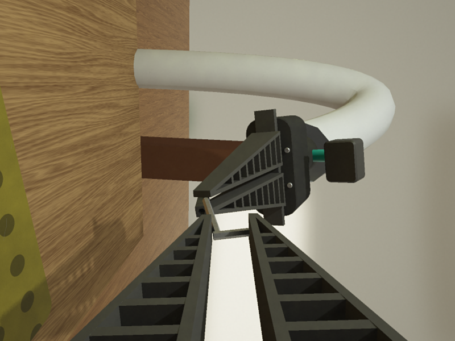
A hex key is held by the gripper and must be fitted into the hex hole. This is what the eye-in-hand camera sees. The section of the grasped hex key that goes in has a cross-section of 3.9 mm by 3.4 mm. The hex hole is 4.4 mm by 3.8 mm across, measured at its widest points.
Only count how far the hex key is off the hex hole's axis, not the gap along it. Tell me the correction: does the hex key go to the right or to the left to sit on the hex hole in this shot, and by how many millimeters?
To the left, 0.9 millimeters
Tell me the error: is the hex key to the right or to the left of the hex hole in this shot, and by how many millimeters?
To the right, 0.9 millimeters
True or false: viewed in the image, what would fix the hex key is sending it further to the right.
False
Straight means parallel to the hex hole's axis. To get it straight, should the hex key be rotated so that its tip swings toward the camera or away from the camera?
Away from the camera
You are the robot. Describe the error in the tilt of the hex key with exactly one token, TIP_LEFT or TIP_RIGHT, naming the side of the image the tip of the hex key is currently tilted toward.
TIP_LEFT
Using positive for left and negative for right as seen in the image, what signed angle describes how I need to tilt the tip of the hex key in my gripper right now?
-11.7°
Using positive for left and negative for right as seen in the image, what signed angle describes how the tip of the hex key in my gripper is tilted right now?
11.7°
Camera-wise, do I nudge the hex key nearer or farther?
farther
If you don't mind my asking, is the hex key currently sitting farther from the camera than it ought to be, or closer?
closer
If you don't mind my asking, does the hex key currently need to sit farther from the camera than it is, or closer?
farther
